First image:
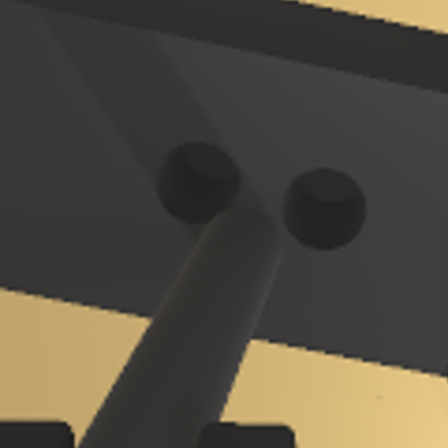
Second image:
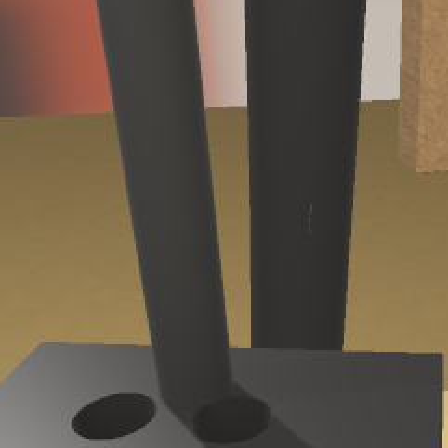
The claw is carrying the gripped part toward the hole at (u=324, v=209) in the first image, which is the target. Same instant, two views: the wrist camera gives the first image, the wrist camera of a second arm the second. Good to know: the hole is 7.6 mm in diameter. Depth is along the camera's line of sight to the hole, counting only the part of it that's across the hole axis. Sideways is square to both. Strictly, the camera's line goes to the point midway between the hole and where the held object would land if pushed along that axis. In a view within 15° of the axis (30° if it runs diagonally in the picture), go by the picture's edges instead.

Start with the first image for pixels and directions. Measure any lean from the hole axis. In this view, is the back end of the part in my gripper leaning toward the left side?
Yes

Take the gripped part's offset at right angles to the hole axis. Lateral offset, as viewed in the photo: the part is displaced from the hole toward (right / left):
Left

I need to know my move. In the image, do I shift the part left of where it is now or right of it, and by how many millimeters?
Right of it, 6 mm

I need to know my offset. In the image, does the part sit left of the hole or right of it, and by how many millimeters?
Left of it, 6 mm

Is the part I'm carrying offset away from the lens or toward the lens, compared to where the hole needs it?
It's offset away from the lens.
